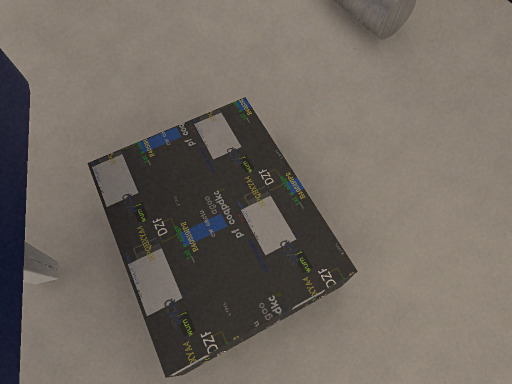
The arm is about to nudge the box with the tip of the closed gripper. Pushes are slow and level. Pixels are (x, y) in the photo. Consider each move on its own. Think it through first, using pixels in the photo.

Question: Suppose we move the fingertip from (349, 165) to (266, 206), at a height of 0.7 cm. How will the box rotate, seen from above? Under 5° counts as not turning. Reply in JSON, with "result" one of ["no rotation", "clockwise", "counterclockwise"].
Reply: Center of mass: (216, 226)
Looking along the push, its line passes 0.1 cm right of the center of mass.
That leaves almost no lever to turn it.
Answer: {"result": "no rotation"}

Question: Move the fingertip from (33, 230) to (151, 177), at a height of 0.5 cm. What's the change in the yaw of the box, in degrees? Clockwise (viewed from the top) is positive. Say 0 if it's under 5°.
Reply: Center of mass: (216, 226)
Looking along the push, its line passes 4.6 cm left of the center of mass.
Pushing on the left turns it clockwise.
Answer: 18
